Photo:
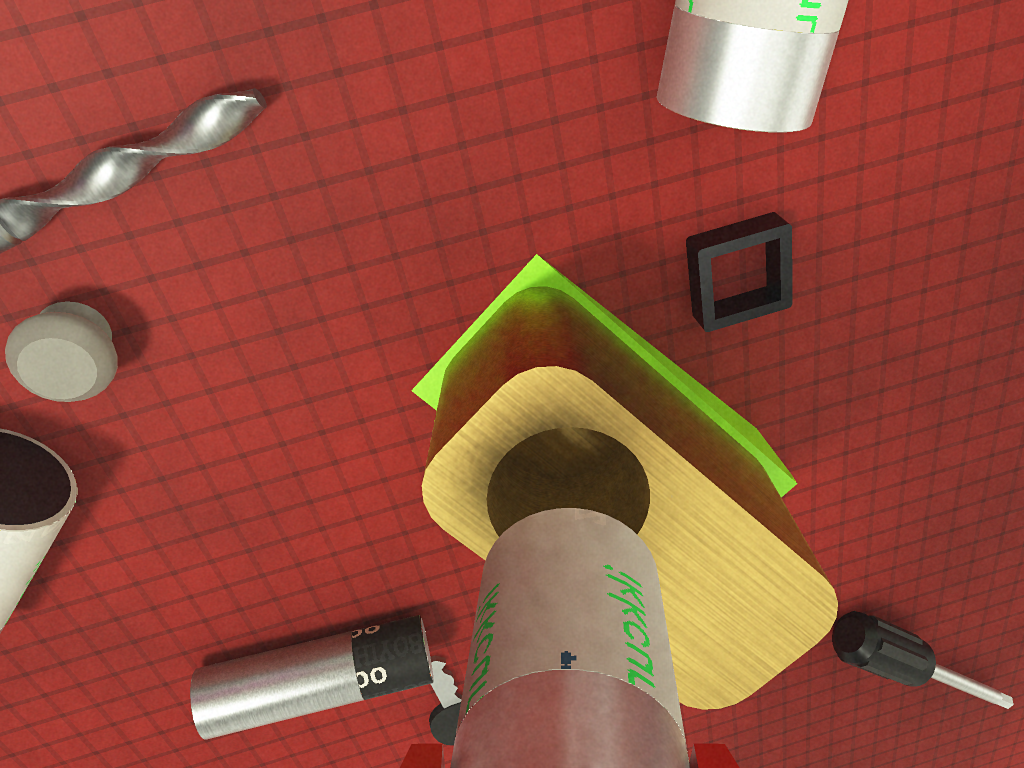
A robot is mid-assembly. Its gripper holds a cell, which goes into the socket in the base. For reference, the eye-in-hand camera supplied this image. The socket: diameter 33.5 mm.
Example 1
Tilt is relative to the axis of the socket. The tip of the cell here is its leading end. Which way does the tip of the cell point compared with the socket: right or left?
Right
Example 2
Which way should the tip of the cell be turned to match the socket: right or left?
Left
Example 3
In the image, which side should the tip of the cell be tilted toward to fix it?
Left
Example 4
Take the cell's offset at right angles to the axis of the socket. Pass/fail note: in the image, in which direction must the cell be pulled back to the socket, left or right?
Right
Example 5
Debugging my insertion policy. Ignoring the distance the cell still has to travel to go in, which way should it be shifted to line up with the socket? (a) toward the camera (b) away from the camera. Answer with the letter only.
a
